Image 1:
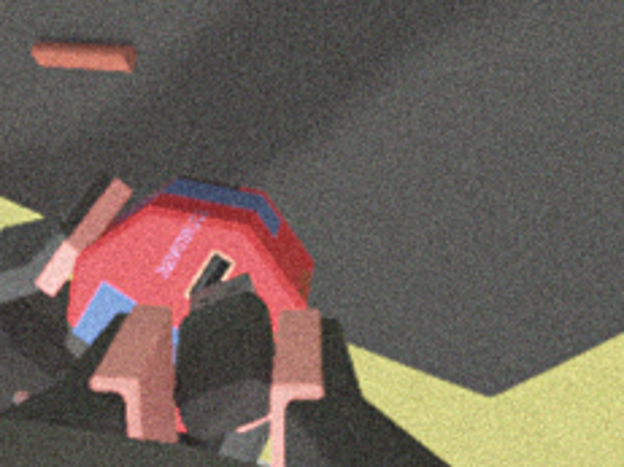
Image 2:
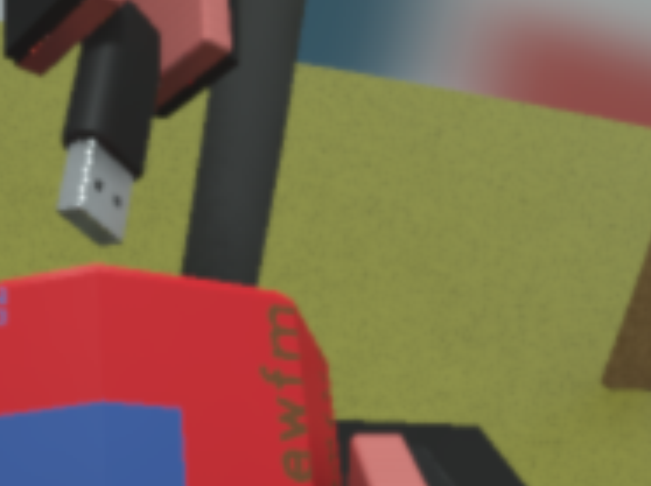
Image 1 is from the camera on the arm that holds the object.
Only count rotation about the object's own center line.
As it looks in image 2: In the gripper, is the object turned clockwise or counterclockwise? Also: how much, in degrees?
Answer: 23 degrees clockwise
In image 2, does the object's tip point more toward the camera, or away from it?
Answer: Toward
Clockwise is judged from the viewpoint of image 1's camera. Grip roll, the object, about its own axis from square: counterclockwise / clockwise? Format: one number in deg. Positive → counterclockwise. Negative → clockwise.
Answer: +23
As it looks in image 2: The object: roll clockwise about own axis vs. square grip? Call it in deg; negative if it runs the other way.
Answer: +23
